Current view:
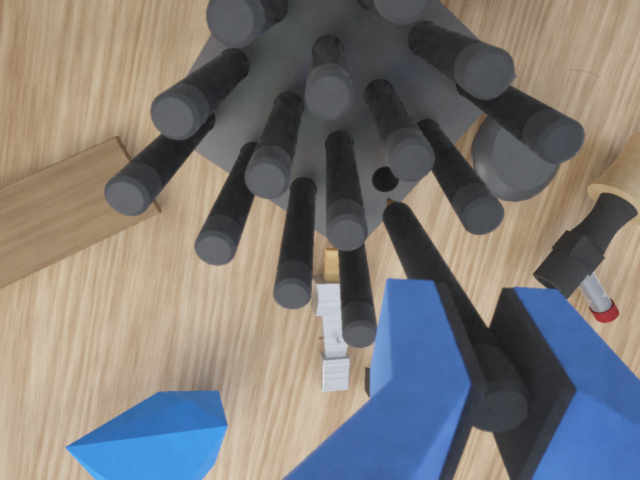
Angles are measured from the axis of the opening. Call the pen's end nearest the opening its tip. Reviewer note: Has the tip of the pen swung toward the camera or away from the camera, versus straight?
The tip has swung 7° away from the camera.
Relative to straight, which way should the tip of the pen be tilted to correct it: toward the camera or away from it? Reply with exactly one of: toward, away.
toward
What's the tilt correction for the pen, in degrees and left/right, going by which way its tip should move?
4° right
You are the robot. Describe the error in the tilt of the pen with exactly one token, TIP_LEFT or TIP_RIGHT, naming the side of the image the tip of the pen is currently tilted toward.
TIP_LEFT
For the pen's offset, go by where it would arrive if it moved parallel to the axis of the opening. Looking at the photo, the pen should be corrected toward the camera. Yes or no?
Yes
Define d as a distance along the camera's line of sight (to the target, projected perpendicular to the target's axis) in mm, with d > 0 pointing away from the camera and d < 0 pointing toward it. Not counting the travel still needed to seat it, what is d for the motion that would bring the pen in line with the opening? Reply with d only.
-2.6
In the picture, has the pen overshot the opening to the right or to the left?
It has overshot to the left.
